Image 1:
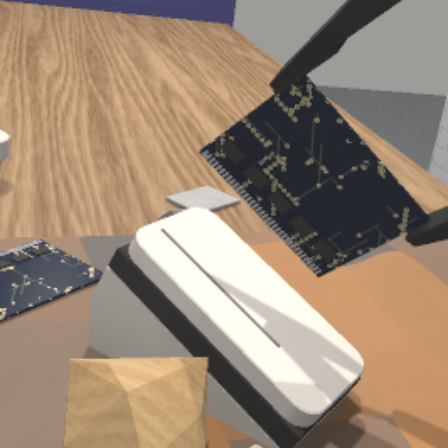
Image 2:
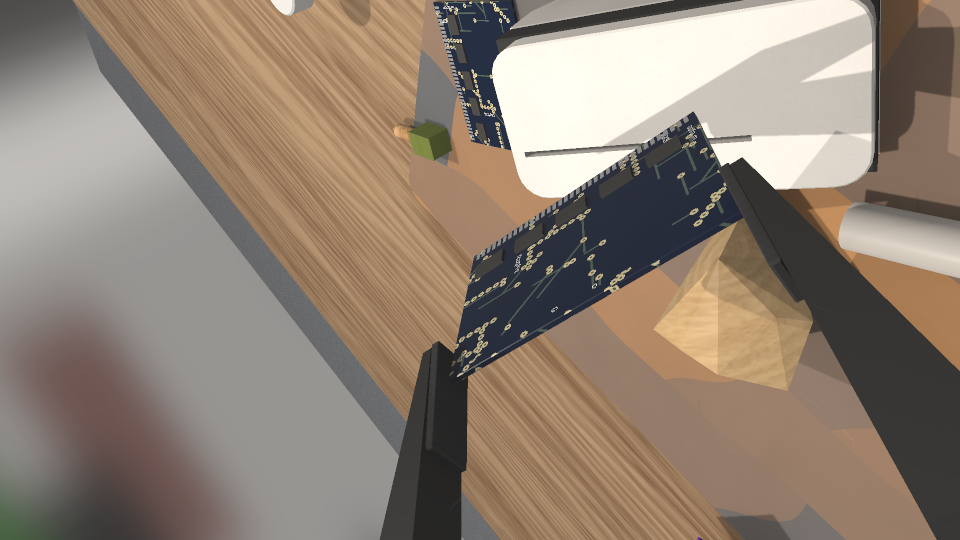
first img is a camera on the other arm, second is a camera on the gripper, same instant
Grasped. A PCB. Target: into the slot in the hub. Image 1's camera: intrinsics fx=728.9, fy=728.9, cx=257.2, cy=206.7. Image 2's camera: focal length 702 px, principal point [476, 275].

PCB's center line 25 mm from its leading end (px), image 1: [304, 189]
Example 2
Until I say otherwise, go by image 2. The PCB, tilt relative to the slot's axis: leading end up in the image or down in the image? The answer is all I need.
down
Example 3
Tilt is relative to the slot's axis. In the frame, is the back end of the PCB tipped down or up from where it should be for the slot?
up
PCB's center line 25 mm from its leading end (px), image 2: [579, 233]
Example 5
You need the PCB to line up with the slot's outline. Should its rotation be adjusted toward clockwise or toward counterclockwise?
It should be adjusted toward clockwise.
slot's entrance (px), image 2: [628, 147]
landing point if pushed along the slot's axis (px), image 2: [617, 134]
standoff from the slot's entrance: 39 mm
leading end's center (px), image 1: [260, 216]
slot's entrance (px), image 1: [218, 286]
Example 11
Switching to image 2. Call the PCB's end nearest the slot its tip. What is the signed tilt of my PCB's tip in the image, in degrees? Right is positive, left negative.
-20°
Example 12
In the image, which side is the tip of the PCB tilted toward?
Left
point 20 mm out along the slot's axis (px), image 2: [610, 175]
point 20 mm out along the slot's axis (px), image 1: [239, 254]
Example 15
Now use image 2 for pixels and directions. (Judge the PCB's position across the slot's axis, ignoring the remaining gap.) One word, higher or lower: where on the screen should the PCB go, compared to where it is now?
lower
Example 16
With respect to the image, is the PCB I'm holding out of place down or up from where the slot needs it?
up
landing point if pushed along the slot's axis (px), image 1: [220, 277]
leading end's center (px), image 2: [577, 191]
